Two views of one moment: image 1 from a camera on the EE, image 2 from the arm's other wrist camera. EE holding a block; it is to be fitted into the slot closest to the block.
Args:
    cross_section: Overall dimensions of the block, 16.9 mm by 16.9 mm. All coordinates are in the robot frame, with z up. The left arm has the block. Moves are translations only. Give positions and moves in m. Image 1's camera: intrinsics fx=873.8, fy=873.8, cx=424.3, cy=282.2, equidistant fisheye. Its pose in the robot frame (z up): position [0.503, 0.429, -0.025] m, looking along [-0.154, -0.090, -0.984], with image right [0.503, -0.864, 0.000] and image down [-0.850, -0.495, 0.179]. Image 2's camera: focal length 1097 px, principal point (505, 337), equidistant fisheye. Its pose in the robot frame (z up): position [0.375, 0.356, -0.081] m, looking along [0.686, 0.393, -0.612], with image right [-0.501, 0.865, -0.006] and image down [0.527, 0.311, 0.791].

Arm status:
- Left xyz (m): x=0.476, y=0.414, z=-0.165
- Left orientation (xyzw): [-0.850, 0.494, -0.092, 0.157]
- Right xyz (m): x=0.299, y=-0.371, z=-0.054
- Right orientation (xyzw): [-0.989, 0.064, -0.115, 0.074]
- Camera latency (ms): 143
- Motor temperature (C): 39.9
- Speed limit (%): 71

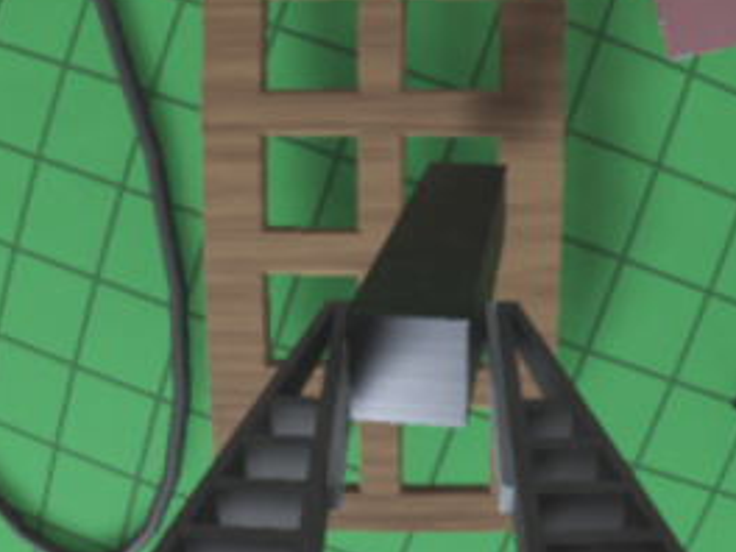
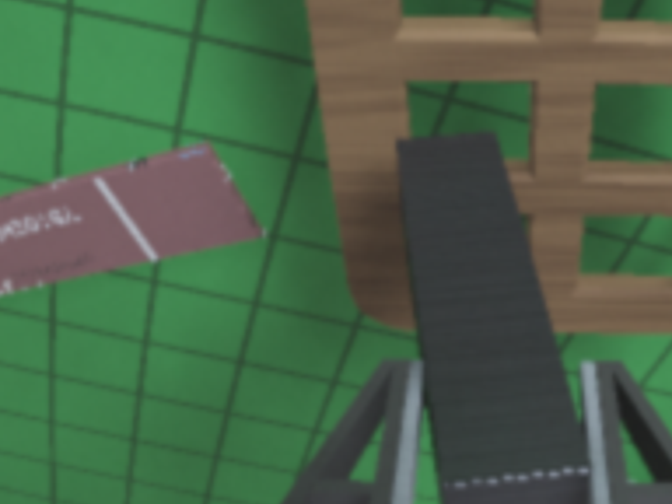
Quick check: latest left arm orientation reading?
[-0.850, 0.494, -0.092, 0.157]
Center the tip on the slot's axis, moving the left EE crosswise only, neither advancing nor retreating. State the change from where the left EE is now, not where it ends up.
x=0.001, y=0.004, z=0.000
